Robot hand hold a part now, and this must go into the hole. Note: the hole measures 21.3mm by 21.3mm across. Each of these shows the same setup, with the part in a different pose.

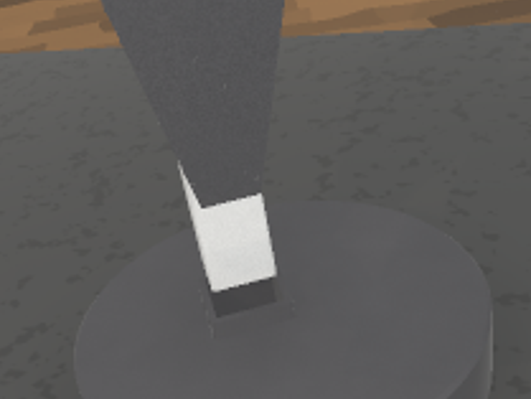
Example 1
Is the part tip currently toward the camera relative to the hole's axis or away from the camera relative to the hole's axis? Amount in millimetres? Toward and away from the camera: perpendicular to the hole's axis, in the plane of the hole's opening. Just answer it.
0.0 mm
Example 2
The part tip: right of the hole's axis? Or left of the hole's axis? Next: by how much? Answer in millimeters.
0.0 mm
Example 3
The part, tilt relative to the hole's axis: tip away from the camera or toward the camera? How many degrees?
0 degrees
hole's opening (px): [243, 289]
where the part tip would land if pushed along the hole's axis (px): [243, 289]

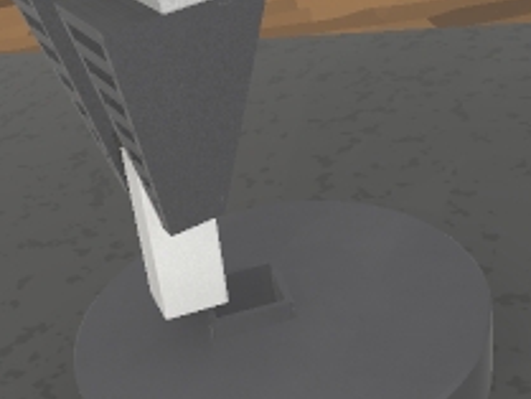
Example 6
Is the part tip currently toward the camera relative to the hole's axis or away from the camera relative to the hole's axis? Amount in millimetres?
toward, 0.4 mm
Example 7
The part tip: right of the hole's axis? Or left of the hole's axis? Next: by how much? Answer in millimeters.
left, 17.0 mm
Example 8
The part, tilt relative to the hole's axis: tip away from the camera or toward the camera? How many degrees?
toward, 5 degrees
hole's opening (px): [243, 289]
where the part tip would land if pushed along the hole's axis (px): [190, 303]

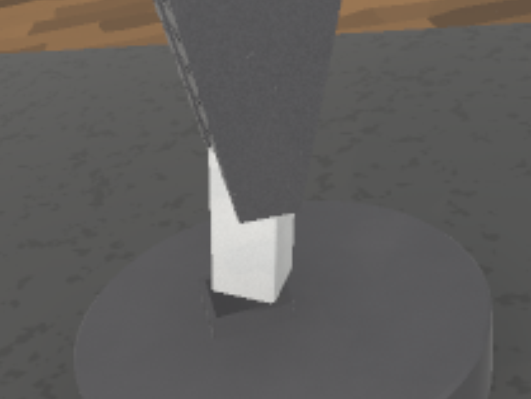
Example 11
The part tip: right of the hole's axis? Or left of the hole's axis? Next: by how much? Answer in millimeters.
right, 3.6 mm
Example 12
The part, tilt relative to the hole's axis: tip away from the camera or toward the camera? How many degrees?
away, 4 degrees
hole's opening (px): [243, 289]
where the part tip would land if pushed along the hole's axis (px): [255, 288]

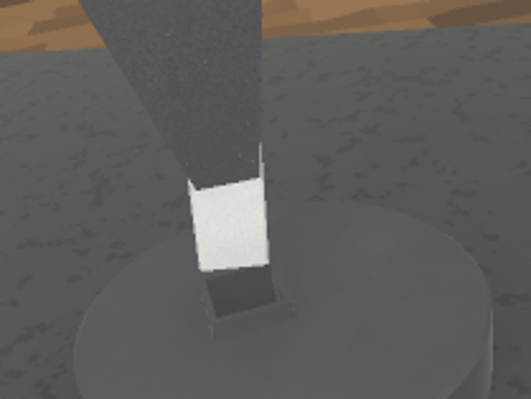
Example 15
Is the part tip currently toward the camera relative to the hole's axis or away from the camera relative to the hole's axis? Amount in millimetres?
toward, 4.2 mm
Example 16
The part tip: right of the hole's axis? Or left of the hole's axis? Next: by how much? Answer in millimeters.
left, 0.6 mm
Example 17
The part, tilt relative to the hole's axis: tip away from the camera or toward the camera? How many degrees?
away, 5 degrees
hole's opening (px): [243, 289]
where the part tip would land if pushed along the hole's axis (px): [243, 297]

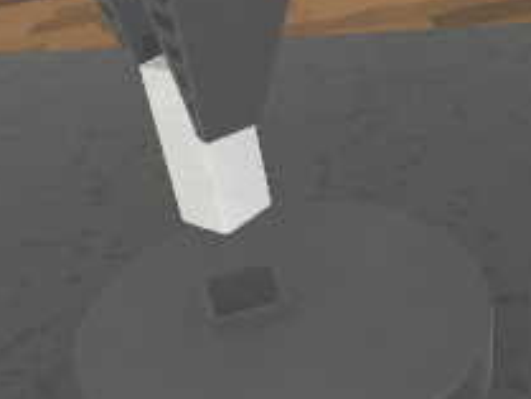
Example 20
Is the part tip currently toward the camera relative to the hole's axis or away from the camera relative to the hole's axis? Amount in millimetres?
away, 4.7 mm
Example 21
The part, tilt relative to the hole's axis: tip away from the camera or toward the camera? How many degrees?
toward, 3 degrees
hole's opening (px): [243, 289]
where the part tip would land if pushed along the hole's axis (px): [241, 281]

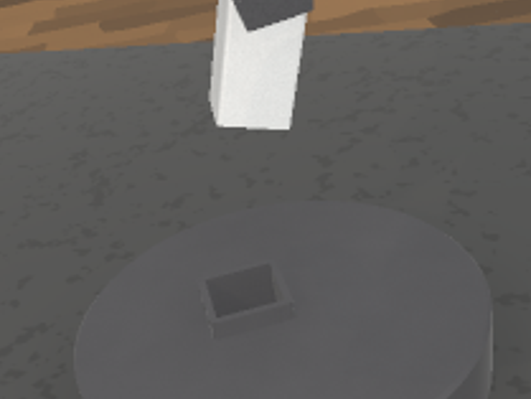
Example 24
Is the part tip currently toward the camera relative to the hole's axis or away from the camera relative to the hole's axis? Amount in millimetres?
away, 1.3 mm
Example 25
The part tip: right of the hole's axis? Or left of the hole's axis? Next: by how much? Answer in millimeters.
right, 11.6 mm
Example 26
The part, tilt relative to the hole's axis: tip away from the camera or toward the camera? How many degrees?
toward, 1 degree
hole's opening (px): [243, 289]
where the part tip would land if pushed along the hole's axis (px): [279, 280]

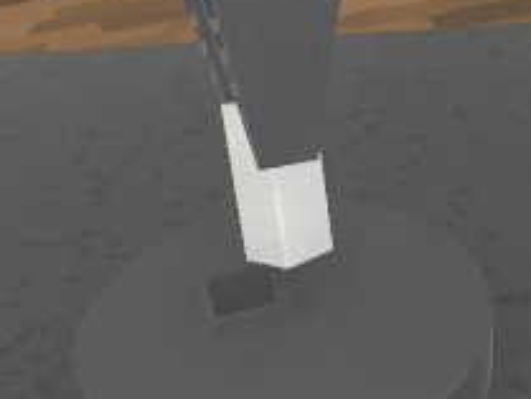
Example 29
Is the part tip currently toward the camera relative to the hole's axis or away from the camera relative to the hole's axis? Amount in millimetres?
away, 3.4 mm
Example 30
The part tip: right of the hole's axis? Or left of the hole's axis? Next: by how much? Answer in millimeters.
right, 16.2 mm
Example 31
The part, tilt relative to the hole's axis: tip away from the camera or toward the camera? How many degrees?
toward, 16 degrees
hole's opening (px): [243, 289]
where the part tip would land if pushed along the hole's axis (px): [293, 273]
